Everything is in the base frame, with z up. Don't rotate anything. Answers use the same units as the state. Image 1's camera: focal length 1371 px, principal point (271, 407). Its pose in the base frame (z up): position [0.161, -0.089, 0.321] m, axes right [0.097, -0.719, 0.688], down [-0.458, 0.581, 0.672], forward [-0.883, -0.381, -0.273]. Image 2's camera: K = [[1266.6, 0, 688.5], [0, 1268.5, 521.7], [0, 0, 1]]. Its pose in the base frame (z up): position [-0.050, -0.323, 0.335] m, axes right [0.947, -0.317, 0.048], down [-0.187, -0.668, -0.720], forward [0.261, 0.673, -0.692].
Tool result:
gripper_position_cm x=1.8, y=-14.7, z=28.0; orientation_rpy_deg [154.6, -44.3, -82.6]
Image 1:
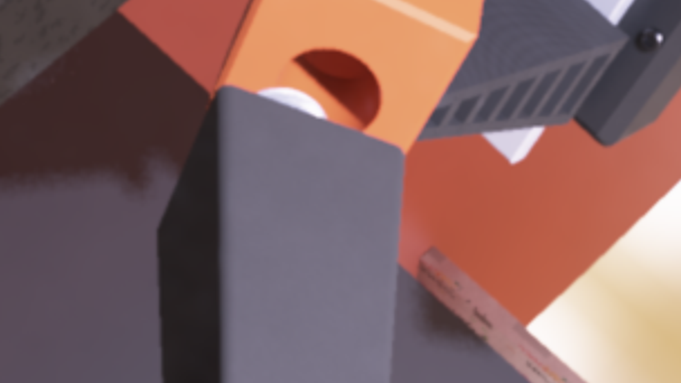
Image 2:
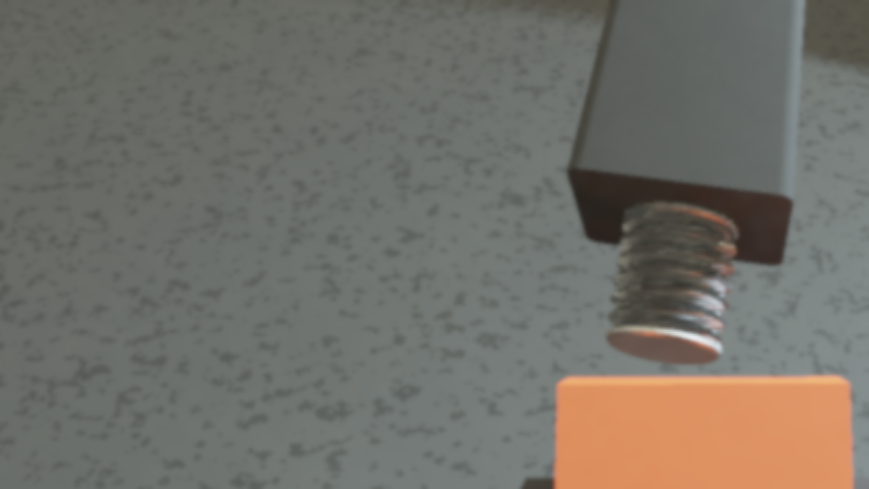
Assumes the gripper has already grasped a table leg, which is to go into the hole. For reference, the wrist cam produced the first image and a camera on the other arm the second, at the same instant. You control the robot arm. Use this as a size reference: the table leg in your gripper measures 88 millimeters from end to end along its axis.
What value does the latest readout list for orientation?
[154.6, -44.3, -82.6]

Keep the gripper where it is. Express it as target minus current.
x=0.0, y=0.0, z=0.0
